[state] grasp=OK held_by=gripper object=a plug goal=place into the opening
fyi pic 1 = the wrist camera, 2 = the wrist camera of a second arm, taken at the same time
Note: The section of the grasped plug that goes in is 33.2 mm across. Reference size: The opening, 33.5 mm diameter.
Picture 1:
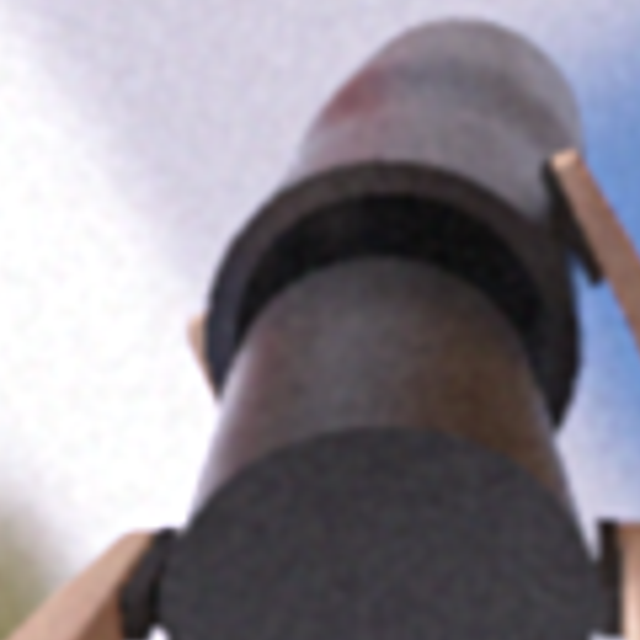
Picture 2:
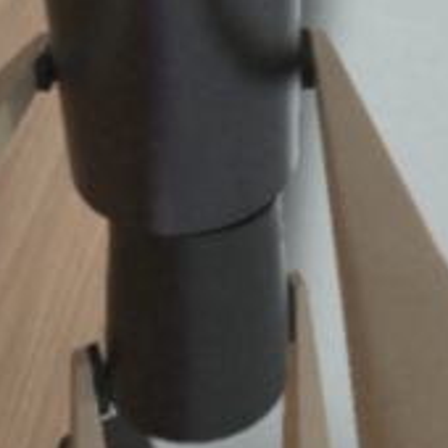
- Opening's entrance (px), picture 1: [393, 347]
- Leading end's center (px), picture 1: [384, 394]
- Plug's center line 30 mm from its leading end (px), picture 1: [384, 554]
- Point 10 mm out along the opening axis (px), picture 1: [384, 376]
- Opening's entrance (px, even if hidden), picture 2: [185, 149]
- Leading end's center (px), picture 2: [195, 184]
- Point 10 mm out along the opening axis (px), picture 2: [188, 192]
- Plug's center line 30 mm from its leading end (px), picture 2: [197, 324]
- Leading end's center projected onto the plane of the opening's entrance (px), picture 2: [194, 160]
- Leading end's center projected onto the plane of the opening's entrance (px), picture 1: [389, 378]

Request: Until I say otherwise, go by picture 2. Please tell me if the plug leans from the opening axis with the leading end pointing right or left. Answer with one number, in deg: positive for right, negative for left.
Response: 3

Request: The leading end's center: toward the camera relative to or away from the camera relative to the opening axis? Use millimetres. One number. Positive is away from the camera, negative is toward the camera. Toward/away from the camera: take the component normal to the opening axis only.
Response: -3.0

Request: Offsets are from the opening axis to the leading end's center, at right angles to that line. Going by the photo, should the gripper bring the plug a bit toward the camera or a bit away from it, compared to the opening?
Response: A bit away from the camera, 3.0 mm.

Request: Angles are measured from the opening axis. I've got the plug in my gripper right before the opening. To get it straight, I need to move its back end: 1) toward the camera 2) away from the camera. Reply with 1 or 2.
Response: 2

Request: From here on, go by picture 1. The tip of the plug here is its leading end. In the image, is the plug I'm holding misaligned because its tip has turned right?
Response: No
